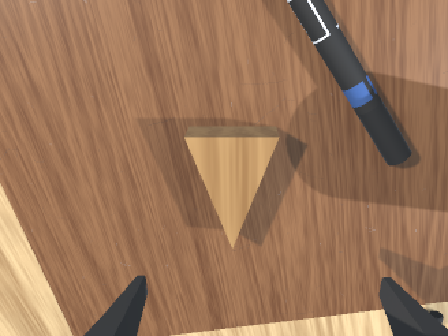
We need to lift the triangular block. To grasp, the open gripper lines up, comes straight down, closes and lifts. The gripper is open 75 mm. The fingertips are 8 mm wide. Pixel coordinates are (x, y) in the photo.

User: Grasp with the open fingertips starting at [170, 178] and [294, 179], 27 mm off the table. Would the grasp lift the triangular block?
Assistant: No.
